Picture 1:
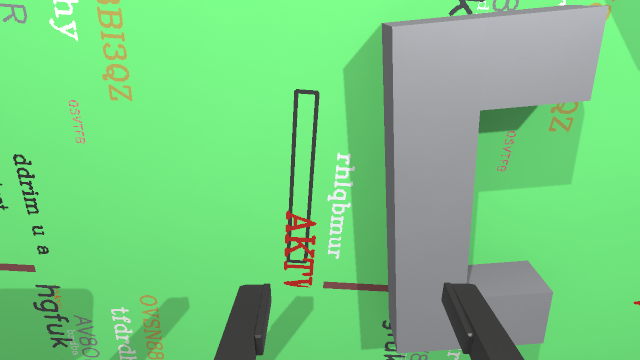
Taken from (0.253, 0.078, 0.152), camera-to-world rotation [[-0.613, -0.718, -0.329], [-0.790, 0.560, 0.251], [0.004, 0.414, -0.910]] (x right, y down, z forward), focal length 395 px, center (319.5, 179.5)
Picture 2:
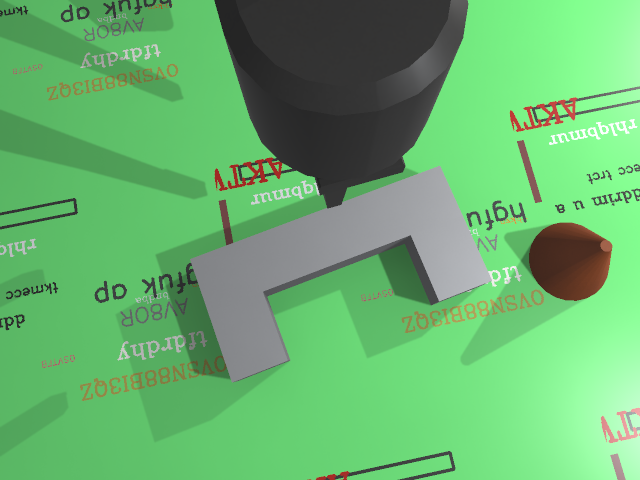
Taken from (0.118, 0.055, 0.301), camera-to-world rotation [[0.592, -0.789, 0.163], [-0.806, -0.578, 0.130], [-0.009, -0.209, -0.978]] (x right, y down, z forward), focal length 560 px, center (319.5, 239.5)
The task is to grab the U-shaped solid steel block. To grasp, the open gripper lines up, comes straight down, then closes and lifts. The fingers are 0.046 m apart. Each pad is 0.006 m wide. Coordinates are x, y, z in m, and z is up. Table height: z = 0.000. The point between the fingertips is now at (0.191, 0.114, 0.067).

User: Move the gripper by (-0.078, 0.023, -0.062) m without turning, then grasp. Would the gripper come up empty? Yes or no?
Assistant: Yes
